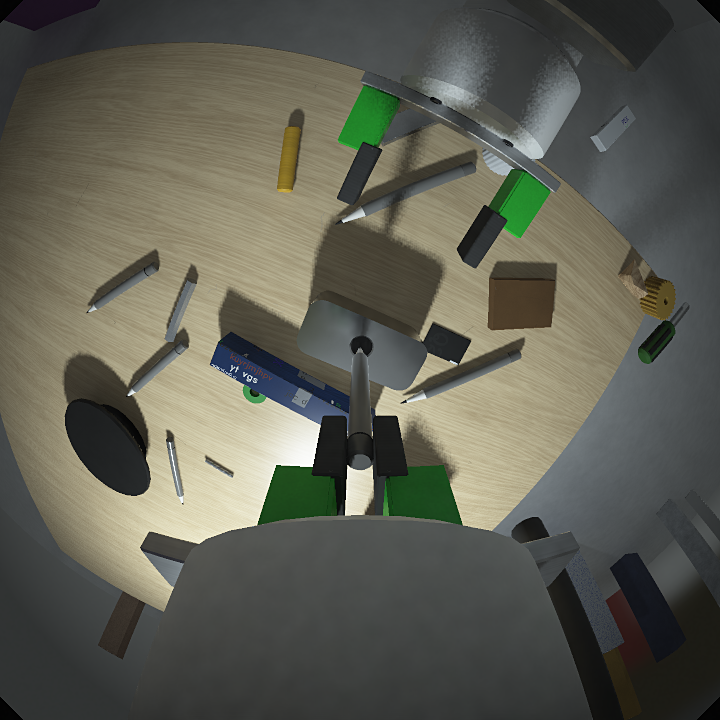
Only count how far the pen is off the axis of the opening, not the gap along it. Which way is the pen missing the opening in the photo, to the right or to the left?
It's missing it to the left.

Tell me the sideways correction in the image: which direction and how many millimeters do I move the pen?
Right, 1.0 mm

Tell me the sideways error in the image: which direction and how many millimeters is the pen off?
Left, 1.0 mm
